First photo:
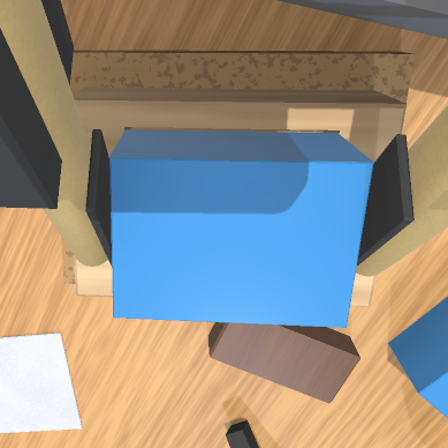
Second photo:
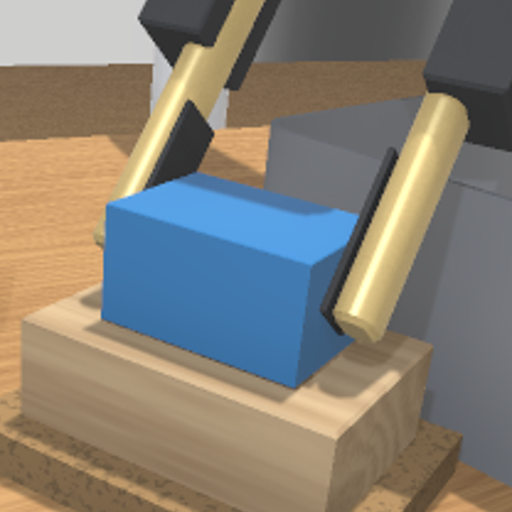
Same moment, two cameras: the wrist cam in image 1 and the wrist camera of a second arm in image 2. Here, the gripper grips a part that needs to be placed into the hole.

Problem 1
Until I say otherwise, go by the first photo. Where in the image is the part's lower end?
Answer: (225,203)
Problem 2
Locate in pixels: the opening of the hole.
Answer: (225,202)
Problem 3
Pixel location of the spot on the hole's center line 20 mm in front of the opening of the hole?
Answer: (230,228)
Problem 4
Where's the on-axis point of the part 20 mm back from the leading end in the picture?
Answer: (230,229)
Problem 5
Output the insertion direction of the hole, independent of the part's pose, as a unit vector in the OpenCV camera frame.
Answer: [0.08, -0.38, 0.92]
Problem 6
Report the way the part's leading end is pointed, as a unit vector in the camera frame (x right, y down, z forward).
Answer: [0.09, -0.38, 0.92]
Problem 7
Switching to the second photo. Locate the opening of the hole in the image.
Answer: (236,326)
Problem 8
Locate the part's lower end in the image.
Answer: (235,326)
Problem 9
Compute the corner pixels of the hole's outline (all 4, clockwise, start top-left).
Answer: (100,319), (189,275), (368,333), (295,391)
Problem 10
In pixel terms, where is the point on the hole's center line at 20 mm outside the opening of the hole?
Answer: (244,254)
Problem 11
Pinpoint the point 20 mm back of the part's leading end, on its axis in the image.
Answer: (243,253)
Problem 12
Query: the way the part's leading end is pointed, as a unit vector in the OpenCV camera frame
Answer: [-0.10, 0.91, 0.41]
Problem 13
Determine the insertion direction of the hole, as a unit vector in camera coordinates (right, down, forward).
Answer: [-0.10, 0.91, 0.41]
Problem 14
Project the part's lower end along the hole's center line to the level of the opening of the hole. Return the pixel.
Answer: (235,326)
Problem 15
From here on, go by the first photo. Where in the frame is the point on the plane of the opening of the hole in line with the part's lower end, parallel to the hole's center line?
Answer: (225,202)
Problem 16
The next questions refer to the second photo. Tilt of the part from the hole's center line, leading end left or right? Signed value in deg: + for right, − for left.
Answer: 0.1
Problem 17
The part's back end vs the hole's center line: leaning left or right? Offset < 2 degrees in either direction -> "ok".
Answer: ok
